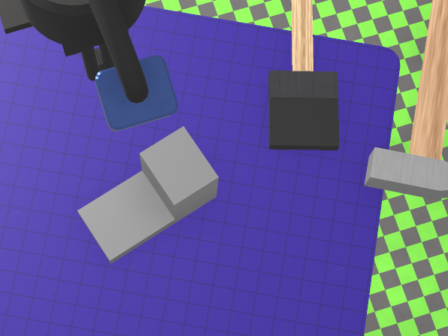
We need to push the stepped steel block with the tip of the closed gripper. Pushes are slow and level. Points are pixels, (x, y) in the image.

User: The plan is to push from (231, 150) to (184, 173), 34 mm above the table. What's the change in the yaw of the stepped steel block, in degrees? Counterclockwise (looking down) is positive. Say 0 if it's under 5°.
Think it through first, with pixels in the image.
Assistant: In the image, it goes mostly left.
The center of mass is at (166, 185).
The push's line passes through the center of mass.
Pushing left, through the center of mass, slides it with almost no turn.
Answer: 0
